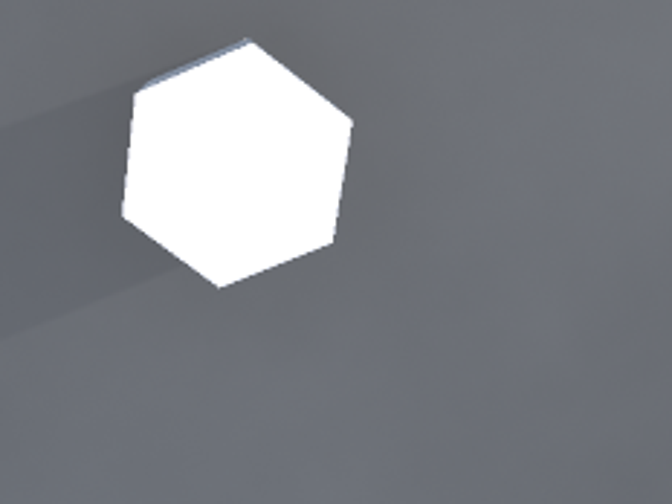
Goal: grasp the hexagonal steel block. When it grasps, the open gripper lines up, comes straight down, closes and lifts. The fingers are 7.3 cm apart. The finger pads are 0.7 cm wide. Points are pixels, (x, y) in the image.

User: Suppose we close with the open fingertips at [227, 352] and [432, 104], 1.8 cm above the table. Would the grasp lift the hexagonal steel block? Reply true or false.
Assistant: false
